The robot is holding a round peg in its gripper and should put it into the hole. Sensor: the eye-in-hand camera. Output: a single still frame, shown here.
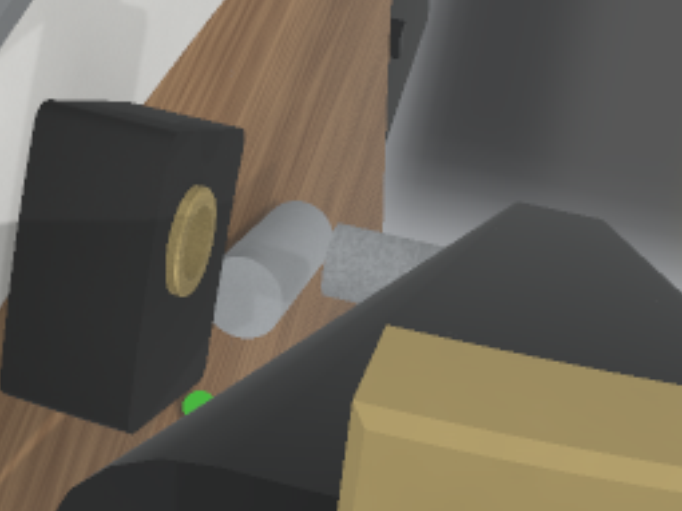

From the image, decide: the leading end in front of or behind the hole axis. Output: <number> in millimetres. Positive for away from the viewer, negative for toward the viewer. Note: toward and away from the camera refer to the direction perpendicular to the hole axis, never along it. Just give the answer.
5.0
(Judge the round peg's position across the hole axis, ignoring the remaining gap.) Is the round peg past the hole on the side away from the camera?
Yes
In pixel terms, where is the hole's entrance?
[197, 243]
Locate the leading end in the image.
[331, 259]
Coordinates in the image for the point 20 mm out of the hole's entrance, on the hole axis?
[328, 274]
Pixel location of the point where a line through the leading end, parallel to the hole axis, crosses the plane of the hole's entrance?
[210, 229]
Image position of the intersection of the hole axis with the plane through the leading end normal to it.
[322, 273]
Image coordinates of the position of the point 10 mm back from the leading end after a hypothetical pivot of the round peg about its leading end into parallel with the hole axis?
[397, 274]
